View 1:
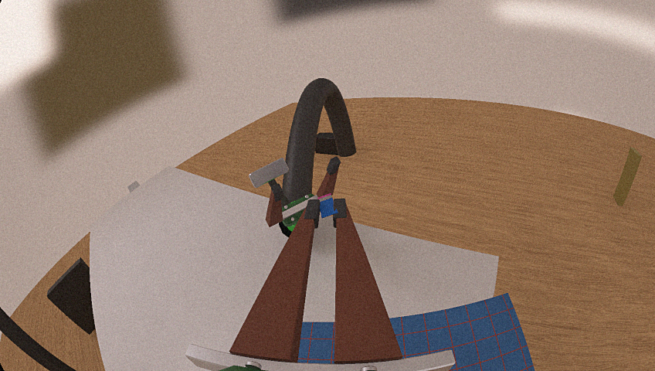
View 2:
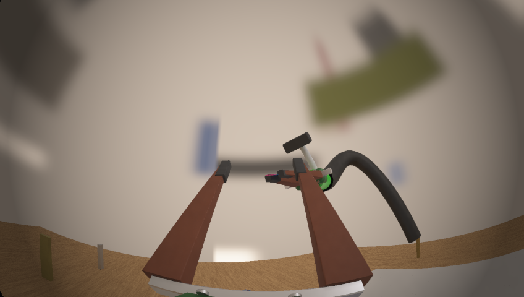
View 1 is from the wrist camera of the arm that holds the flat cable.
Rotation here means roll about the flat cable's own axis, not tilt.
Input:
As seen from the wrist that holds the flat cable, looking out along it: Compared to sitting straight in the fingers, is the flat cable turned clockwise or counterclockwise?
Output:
Counterclockwise

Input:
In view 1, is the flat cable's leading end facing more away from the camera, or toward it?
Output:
Away

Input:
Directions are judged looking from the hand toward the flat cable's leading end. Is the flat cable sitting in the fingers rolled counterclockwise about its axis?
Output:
Yes
